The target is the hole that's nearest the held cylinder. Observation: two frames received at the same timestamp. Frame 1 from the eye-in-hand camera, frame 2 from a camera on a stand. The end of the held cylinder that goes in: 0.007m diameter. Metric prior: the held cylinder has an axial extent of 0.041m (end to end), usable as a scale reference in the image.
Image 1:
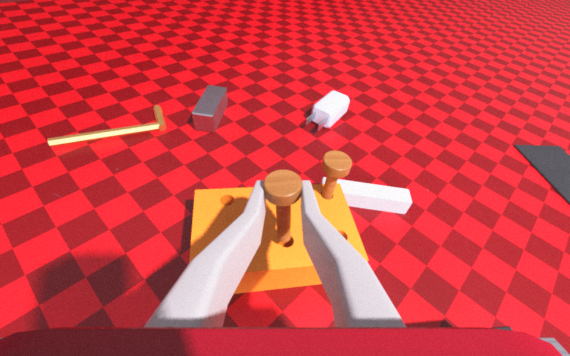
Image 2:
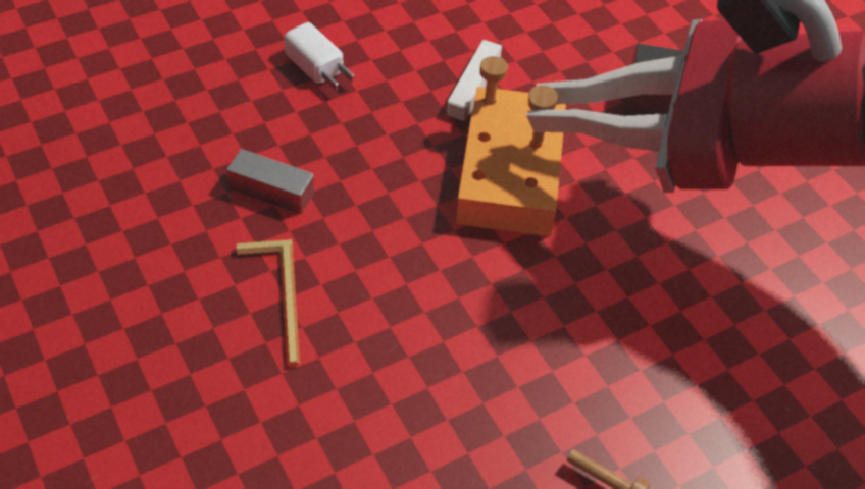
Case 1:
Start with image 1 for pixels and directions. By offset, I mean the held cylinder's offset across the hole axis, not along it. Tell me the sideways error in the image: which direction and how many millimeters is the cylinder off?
Left, 1.6 mm

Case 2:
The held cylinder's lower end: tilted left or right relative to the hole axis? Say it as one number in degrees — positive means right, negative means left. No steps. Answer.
+6.3

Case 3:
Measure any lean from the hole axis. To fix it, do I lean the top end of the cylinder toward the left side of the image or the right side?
Right side
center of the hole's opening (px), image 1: (286, 240)
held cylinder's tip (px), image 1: (284, 236)
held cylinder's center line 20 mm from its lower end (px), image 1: (283, 213)
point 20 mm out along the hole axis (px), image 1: (290, 219)
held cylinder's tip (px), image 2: (537, 139)
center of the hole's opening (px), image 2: (535, 143)
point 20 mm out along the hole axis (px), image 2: (539, 120)
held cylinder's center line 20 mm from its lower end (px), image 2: (540, 119)
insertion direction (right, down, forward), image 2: [-0.04, 0.61, 0.79]
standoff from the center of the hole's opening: 5.7 mm
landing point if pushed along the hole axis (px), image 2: (536, 146)
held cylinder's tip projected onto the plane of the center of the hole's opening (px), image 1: (283, 242)

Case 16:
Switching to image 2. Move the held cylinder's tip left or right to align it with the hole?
left
